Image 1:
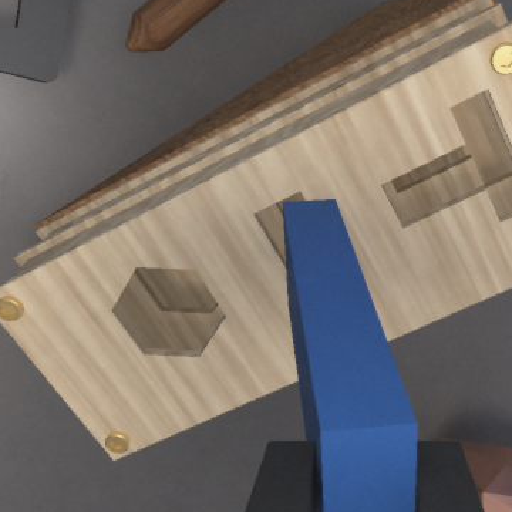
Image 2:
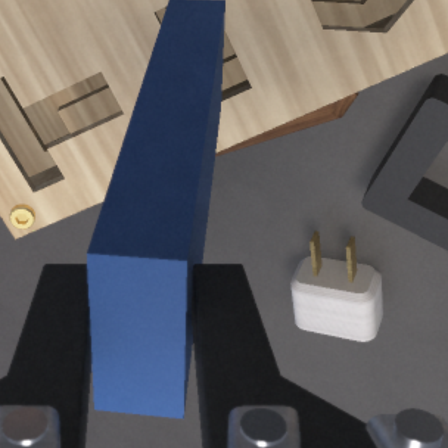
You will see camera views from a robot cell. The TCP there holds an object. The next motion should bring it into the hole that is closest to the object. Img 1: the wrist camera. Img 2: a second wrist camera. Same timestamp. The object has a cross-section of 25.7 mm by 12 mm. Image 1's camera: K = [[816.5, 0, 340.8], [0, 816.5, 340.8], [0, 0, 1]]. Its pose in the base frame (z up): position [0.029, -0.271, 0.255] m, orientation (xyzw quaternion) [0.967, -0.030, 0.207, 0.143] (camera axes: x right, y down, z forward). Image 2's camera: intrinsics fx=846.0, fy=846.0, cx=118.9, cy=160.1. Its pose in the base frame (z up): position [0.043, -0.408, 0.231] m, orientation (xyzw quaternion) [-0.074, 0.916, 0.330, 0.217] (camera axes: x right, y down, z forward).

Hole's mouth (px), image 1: [303, 249]
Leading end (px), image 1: [311, 253]
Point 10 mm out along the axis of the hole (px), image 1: [301, 267]
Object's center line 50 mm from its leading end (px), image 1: [333, 352]
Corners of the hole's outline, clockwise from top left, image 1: [253, 214], [300, 191], [351, 282], [306, 303]
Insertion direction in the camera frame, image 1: [0.00, -0.50, 0.86]
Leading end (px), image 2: [196, 54]
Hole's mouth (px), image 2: [203, 50]
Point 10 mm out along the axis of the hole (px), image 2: [206, 65]
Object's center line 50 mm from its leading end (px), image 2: [173, 165]
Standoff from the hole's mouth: 0.27 cm
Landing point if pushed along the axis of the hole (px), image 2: [195, 51]
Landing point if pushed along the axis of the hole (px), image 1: [311, 249]
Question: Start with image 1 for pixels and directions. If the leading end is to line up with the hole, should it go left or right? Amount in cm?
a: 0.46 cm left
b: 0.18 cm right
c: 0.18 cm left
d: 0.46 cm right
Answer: c
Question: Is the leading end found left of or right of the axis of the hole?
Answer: Right
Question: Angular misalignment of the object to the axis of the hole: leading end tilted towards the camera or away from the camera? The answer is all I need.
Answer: Away
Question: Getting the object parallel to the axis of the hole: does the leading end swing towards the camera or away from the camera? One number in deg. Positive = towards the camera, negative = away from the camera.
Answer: 4
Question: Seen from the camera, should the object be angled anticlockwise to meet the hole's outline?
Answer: Yes
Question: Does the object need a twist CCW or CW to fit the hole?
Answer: It needs a 26° twist CCW.
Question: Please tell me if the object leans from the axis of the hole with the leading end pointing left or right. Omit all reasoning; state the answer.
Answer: Left
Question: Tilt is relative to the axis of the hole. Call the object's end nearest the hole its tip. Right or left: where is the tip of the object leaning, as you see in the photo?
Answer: left
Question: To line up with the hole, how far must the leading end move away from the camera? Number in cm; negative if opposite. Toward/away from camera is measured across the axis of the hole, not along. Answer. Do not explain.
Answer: 0.03
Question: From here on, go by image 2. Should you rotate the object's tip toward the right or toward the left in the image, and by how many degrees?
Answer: Toward the left, 7°
